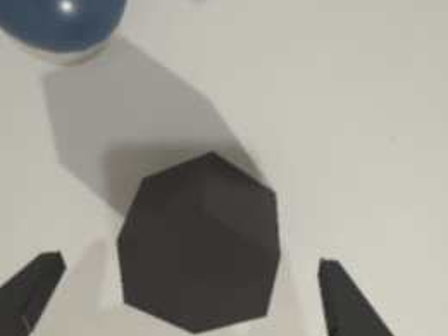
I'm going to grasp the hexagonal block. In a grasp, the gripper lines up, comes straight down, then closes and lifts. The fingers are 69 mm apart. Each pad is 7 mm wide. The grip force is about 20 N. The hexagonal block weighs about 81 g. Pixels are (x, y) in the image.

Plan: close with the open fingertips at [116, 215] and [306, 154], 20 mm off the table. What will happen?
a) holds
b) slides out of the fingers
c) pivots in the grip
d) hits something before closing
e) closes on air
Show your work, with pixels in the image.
Way in: clear.
The fingers overlap it by 17 mm from their tips.
They meet a corner or a slope.
That's too steep for friction to hold.
Answer: b
